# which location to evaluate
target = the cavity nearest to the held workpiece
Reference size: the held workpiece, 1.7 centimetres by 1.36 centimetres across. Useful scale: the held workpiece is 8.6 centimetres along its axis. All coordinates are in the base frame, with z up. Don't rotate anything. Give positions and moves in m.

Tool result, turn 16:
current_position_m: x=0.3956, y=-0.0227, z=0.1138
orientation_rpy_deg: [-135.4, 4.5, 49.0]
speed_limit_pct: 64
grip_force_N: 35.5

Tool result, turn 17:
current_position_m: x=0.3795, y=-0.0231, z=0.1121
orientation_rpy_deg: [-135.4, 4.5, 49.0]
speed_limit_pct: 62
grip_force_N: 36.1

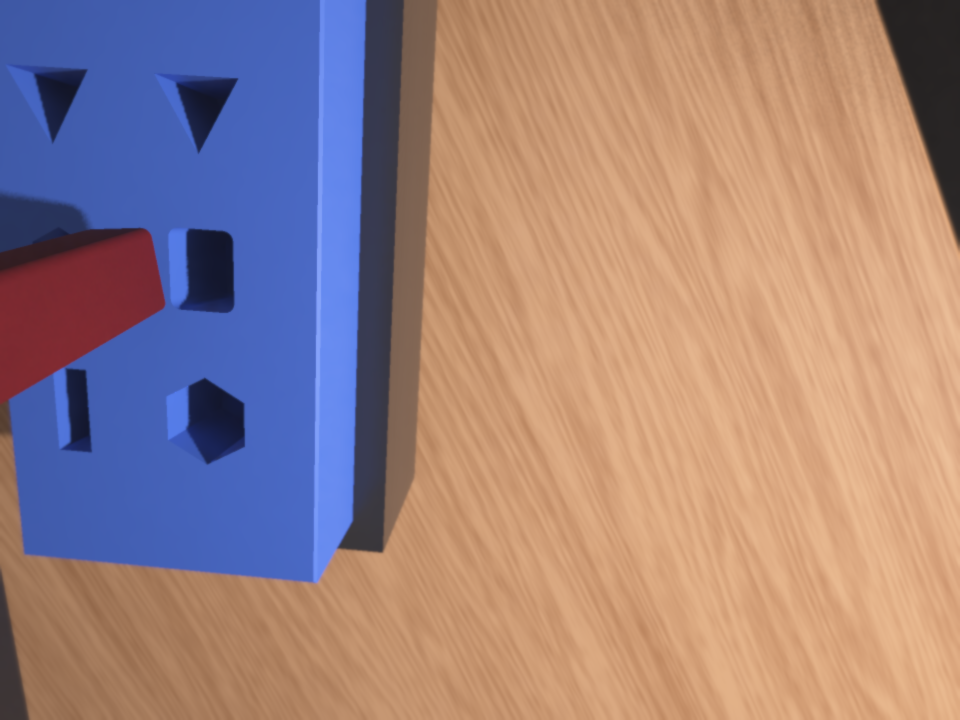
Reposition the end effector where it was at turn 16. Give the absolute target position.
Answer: x=0.3956, y=-0.0227, z=0.1138
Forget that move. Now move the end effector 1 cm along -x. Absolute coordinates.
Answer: x=0.3695, y=-0.0231, z=0.1121
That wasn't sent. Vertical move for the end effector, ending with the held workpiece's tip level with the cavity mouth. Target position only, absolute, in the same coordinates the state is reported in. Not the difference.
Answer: x=0.3795, y=-0.0231, z=0.1029
